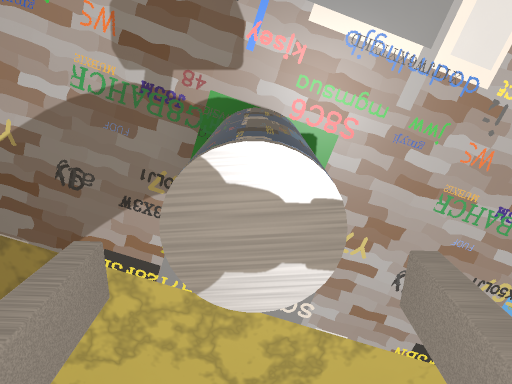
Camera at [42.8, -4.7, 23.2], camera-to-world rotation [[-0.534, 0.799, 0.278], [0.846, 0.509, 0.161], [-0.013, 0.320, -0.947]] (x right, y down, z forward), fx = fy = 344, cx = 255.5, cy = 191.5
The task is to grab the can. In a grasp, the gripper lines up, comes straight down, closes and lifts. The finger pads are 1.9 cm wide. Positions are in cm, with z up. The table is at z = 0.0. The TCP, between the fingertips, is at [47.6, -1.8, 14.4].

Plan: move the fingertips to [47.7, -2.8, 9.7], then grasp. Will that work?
Yes
